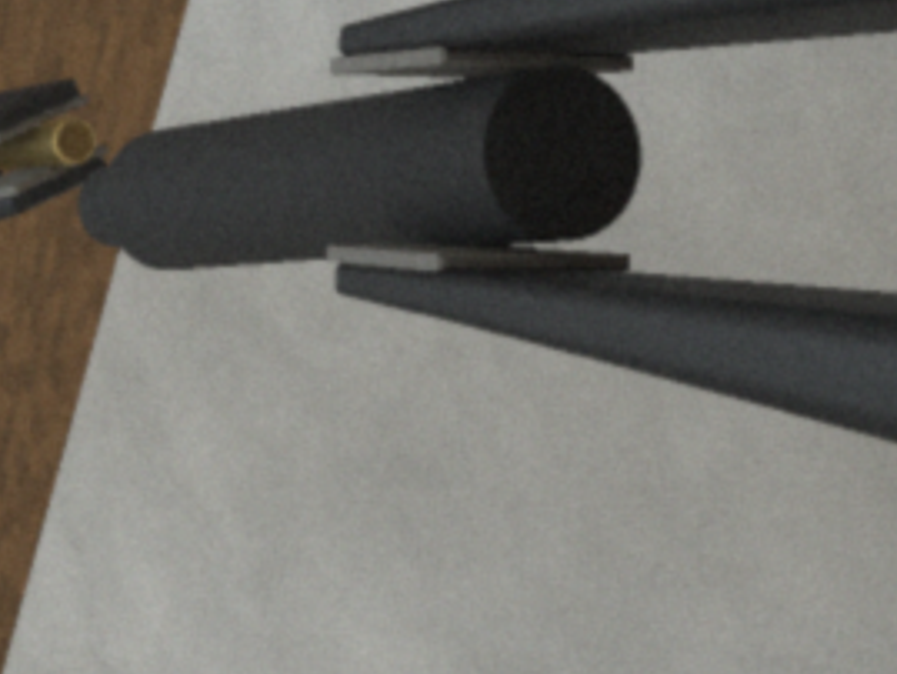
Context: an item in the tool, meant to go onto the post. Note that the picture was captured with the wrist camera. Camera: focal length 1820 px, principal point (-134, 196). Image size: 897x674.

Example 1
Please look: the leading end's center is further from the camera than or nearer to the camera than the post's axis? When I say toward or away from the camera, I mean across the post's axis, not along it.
Further
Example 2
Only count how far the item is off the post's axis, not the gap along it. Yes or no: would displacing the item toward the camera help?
Yes
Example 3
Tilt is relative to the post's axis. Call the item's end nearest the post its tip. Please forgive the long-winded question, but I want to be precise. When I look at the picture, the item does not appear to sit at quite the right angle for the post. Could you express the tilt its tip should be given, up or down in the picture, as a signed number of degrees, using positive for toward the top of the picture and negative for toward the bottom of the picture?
+2°
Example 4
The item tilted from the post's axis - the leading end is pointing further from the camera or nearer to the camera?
Further
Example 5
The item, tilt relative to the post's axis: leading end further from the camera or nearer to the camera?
Further
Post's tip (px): (75, 141)
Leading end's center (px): (116, 205)
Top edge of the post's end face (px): (73, 118)
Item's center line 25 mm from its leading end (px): (198, 196)
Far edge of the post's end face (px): (96, 139)
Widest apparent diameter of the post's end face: 46 px
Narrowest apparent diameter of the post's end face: 43 px
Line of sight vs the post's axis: 22°
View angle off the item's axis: 20°
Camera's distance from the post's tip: 21.9 cm
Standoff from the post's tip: 0.25 cm
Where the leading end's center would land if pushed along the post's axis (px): (108, 206)
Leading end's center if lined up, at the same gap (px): (83, 140)
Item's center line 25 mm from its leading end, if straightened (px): (209, 203)
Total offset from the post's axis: 0.88 cm
